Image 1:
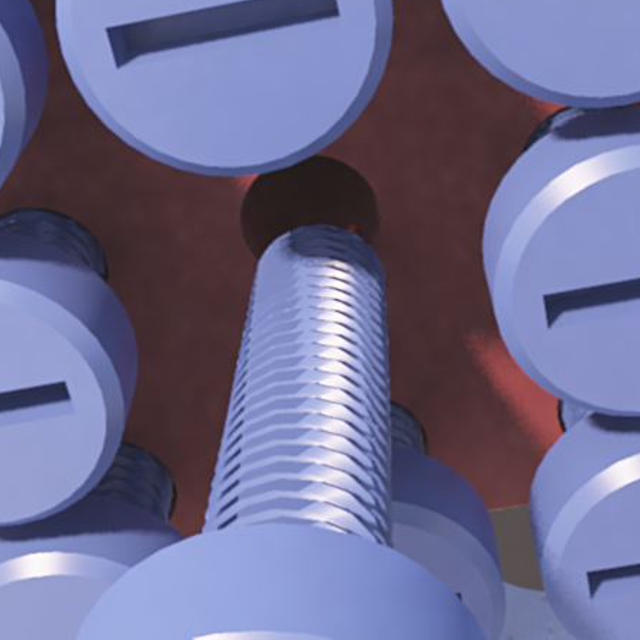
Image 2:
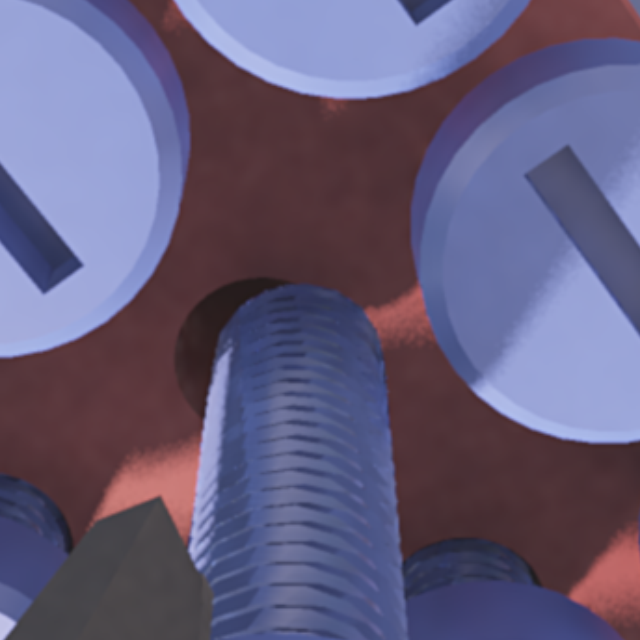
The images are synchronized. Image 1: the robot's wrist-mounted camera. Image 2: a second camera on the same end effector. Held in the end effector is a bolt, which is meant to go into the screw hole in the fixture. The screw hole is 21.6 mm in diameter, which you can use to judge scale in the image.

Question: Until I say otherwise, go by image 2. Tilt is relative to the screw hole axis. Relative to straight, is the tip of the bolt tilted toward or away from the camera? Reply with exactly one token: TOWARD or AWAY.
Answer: TOWARD
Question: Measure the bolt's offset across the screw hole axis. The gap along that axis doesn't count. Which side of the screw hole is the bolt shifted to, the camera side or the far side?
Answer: The camera side, 4 mm.
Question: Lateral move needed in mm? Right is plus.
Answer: -5 mm
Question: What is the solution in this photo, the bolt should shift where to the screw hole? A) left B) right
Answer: A
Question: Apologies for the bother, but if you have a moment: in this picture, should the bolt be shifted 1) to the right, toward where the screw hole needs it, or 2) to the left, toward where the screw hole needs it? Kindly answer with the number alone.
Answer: 2
